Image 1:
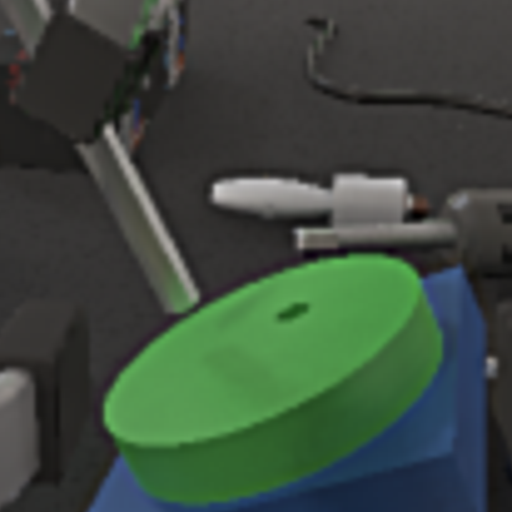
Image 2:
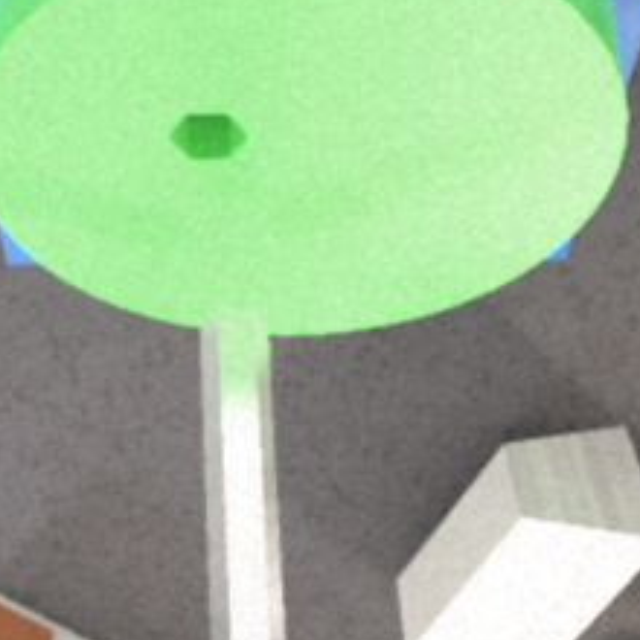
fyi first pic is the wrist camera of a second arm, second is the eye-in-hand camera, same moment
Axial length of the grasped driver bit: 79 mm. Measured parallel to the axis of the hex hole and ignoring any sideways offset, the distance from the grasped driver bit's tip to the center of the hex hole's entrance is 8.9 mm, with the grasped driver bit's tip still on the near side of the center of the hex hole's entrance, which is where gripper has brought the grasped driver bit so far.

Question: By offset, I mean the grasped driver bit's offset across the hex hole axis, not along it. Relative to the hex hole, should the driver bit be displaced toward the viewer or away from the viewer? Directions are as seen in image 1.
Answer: Toward the viewer
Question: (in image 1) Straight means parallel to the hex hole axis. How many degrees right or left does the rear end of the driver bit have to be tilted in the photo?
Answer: 2° right.
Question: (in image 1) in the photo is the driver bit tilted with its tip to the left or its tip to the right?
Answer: right
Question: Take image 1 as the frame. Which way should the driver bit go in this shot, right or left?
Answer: It should go right.
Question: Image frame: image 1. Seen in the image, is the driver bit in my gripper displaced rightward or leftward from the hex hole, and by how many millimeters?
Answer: Leftward, 19 mm
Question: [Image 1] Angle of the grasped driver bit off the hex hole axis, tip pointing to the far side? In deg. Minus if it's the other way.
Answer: 1
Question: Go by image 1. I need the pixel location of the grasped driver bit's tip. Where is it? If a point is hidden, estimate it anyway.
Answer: (183, 306)
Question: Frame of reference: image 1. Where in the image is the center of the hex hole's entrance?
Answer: (292, 312)
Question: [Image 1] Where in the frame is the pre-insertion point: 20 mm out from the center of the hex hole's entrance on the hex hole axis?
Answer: (251, 221)
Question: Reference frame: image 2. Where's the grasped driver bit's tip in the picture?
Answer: (233, 320)
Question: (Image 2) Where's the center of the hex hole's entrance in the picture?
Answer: (208, 137)
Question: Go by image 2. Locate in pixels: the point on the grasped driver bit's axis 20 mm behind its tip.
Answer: (241, 494)
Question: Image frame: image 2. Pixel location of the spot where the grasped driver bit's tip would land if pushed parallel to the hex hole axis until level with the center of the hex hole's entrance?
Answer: (233, 249)
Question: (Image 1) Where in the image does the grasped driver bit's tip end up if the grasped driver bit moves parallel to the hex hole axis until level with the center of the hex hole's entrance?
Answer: (202, 344)
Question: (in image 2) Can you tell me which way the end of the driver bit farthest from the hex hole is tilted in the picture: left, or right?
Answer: Right
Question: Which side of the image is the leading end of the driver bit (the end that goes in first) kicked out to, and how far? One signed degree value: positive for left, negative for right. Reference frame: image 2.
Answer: 2°
